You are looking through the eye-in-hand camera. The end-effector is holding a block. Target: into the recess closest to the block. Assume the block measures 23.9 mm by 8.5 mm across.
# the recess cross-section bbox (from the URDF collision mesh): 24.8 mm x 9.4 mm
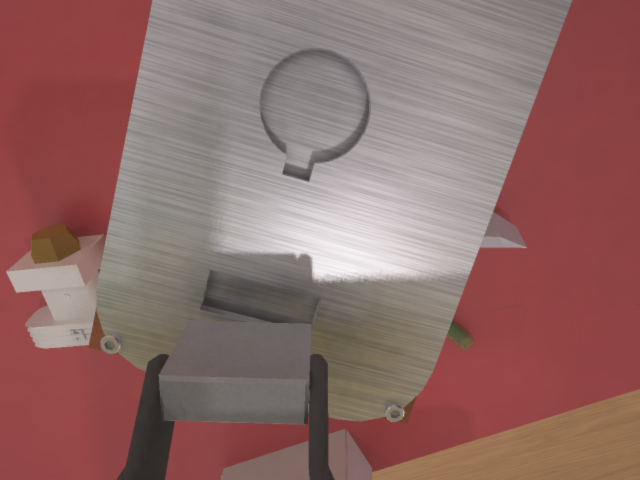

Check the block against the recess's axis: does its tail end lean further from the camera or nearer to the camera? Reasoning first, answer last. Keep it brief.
If it were straight, the block would be seen about 26° from end-on
It's seen about 29° from end-on
Its tail end leans 29 - 26 = 3° further from the camera, so its leading end points nearer to the camera
So: Further

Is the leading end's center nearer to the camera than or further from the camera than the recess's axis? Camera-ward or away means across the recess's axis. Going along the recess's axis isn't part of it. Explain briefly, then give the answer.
Leading end at [250, 339], recess at [260, 304]
Gap along the axis ≈ 10.6 mm
Pushed straight in, it lands at [255, 318]
Its miss has a component of 15.3 px further from the camera
Scale that way ≈ 4.28 px/mm
Offset = 15.3 / 4.28 = 3.6 mm
So: Further

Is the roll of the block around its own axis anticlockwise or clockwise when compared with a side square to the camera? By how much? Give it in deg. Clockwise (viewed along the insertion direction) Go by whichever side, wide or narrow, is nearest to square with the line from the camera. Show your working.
Across its leading end, its midline runs from [194, 338] to [307, 341]
Square to the camera, that would run from [195, 325] to [305, 353]
So it's rolled about 14° anticlockwise
So: 14° anticlockwise

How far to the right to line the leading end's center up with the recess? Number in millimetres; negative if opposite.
+0.3

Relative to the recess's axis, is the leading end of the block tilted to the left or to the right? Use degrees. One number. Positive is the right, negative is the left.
+1

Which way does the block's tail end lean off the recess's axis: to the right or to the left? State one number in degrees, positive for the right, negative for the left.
-1

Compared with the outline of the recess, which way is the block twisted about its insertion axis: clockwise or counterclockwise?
It's twisted counterclockwise.

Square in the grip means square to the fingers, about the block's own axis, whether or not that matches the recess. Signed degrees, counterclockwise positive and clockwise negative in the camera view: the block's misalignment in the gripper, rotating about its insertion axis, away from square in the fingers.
-2°

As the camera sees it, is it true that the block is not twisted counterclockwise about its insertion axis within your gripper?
Yes
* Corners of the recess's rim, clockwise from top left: [209, 269], [321, 299], [309, 337], [199, 309]
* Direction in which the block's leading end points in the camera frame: [0.00, -0.30, 0.96]
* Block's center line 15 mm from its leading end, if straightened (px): [242, 378]
